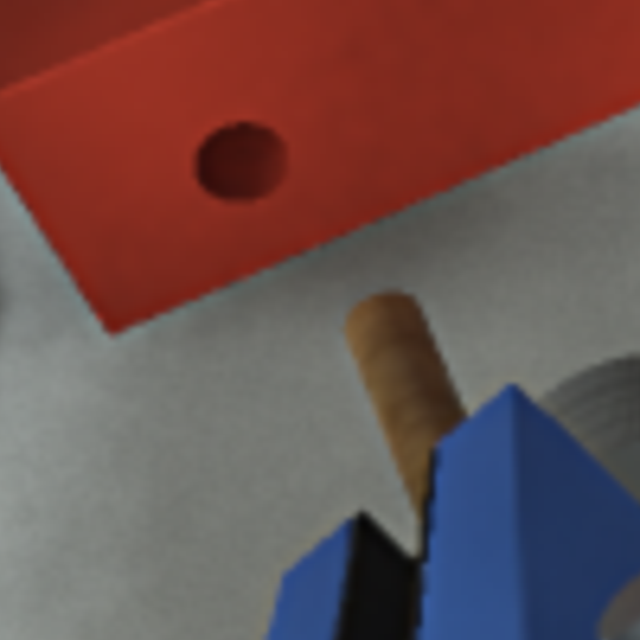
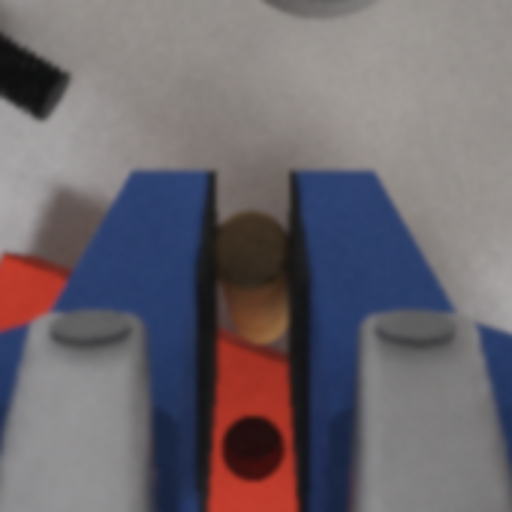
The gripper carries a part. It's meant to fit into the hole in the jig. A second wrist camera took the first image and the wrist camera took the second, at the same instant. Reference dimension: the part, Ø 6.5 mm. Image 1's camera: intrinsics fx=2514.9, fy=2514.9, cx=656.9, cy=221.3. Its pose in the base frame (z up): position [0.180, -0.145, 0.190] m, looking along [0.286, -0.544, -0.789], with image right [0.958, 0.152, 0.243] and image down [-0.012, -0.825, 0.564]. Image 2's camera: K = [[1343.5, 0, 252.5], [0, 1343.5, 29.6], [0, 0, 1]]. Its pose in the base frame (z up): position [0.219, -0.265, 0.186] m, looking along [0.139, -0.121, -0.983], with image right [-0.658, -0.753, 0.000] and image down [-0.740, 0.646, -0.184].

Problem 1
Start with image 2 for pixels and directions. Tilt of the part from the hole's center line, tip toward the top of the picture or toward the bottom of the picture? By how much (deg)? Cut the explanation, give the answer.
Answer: 8 degrees down
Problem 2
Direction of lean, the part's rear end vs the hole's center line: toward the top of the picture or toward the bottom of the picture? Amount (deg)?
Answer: 8 degrees up
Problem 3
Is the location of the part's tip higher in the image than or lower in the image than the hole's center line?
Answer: Higher
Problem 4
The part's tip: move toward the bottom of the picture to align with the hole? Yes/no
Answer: Yes
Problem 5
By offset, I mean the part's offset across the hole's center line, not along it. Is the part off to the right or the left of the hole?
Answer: It's off to the right.
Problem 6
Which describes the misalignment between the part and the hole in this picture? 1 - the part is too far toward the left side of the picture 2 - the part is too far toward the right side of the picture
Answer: 2
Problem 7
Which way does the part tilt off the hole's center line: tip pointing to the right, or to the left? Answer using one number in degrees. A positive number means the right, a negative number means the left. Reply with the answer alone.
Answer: +1
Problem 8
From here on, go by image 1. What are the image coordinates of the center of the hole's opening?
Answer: [242, 163]
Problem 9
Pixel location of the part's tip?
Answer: [381, 318]
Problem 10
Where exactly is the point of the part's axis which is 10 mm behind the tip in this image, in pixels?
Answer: [416, 403]
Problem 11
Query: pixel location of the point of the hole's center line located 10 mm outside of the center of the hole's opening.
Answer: [257, 236]
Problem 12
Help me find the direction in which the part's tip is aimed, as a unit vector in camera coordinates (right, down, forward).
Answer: [-0.35, -0.62, 0.71]
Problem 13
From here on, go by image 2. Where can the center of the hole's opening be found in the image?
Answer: [253, 448]
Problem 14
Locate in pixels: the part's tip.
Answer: [260, 314]
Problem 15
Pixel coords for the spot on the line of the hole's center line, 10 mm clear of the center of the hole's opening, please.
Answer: [253, 459]
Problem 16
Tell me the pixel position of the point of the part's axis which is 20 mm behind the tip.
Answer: [256, 289]
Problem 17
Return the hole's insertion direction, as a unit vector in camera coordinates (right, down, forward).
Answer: [0.00, 0.18, 0.98]
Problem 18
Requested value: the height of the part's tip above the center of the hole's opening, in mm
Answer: 6.3
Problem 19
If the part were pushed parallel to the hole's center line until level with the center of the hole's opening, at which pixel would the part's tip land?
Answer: [260, 313]
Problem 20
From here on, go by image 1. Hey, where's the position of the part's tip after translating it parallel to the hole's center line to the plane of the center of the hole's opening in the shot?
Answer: [369, 272]
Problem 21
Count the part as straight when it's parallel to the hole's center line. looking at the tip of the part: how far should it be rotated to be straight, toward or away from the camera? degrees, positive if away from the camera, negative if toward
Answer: +6°
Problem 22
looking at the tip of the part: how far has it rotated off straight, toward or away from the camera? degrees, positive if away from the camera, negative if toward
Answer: -6°
